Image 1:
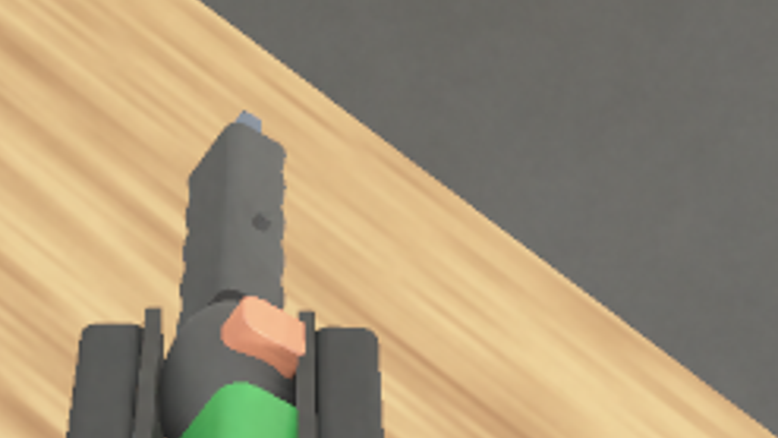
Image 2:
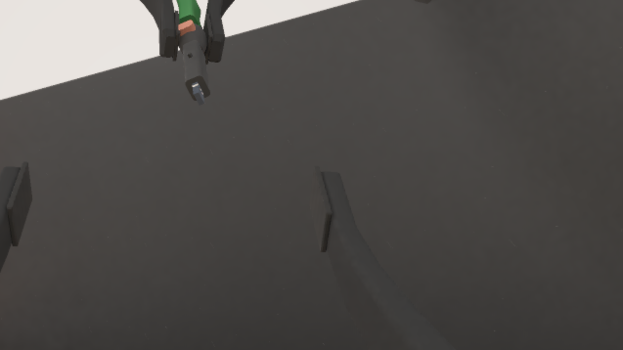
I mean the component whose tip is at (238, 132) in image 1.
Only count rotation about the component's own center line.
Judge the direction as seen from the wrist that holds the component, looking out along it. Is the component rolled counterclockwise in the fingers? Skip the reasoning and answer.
no
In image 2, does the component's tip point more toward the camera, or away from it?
toward
